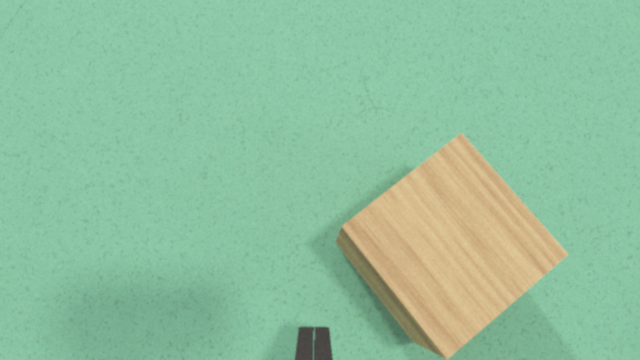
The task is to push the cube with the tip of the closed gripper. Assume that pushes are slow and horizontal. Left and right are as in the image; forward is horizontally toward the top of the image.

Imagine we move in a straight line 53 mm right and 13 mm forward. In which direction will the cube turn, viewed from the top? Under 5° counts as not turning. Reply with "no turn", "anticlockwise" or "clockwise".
anticlockwise

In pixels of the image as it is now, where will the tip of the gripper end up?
(467, 296)

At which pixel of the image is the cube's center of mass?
(435, 247)
